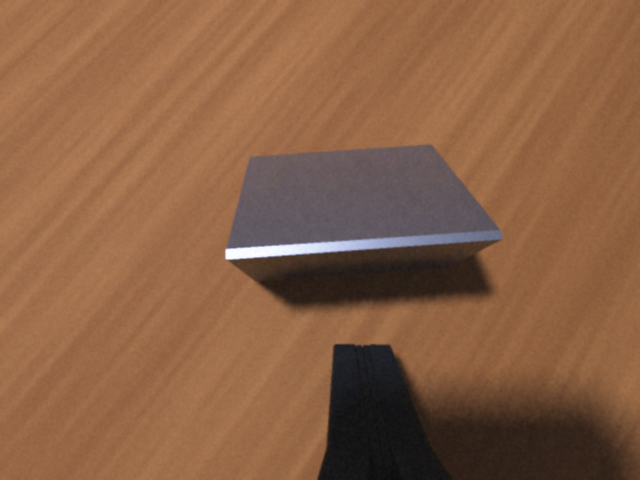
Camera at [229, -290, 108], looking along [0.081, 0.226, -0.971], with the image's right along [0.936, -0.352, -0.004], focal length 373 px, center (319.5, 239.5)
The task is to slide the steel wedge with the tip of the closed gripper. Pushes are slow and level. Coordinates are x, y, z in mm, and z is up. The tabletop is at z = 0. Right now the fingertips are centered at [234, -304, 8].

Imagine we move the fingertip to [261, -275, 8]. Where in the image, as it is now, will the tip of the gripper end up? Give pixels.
[414, 239]

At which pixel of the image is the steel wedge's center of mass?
[350, 217]

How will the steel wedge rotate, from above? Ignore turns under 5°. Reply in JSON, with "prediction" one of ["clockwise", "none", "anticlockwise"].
{"prediction": "anticlockwise"}
